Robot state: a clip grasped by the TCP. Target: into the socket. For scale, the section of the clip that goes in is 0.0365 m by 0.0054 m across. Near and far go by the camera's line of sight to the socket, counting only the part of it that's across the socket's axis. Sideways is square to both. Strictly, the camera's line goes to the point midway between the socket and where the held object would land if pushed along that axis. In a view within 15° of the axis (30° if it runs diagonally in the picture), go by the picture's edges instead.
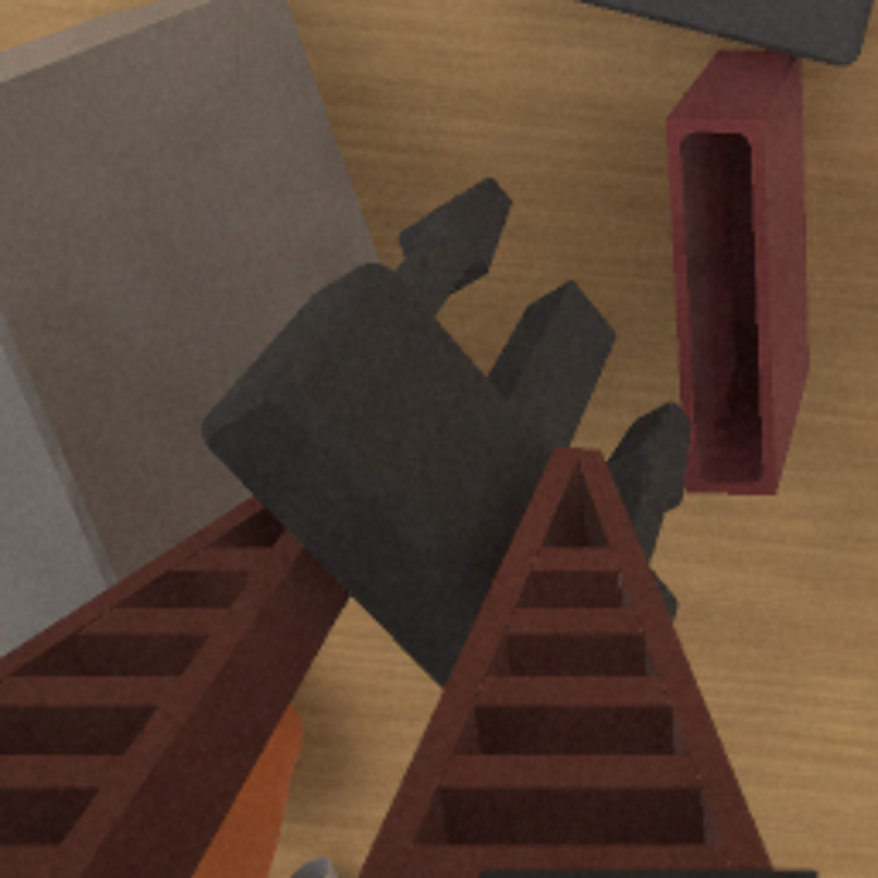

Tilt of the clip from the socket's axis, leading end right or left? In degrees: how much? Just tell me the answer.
left, 4°
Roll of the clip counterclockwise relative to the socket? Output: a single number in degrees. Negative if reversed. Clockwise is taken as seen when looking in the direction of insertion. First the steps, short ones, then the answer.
Across its leading end, its midline runs from (468, 188) to (672, 436)
Matched to the socket, that would run from (558, 164) to (589, 457)
So it's rolled about 32° counterclockwise
=> 32
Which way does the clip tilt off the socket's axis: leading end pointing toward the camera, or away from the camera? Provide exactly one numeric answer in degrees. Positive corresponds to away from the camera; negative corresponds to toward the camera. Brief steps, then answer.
Leading end at (574, 317)
30 mm back along its center line: (467, 532)
If it were straight, that would be at (449, 503)
The difference has a component of 19.7 px away from the camera
At about 11.31 px/mm, that's 19.7 / 11.31 = 1.7 mm
Its rear end leans asin(1.7 / 30) = 3° that way, so its leading end points toward the camera
=> -3
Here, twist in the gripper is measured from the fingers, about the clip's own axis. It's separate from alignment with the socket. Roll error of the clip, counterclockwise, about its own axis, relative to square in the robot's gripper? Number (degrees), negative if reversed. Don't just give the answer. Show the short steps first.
Across its leading end, its midline runs from (468, 188) to (672, 436)
Square in the fingers, that would run from (558, 164) to (589, 457)
So it's rolled about 32° counterclockwise
=> 32
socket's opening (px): (722, 314)
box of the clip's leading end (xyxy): [446, 174, 694, 448]
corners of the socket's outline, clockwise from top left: (679, 131), (750, 132), (763, 484), (697, 482)
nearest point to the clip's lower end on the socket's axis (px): (719, 322)
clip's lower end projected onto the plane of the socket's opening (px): (579, 309)
